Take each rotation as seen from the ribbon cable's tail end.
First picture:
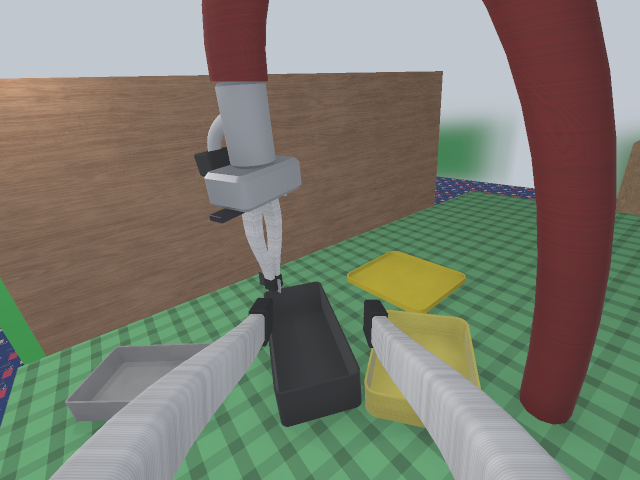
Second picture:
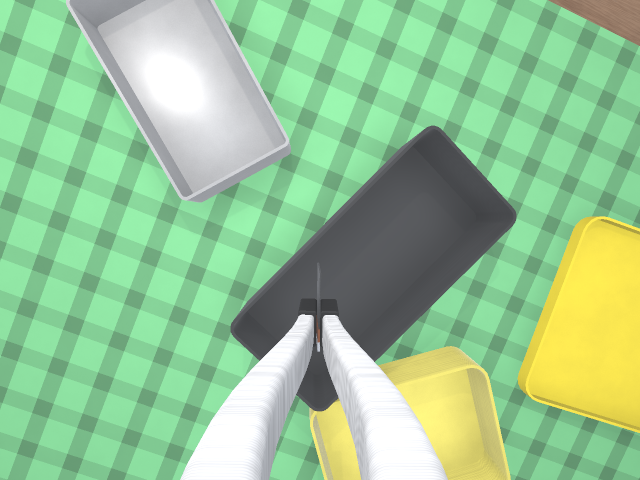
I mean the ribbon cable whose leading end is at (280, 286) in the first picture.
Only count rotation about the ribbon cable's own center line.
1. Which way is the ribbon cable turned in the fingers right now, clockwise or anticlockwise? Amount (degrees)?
Anticlockwise, 3°
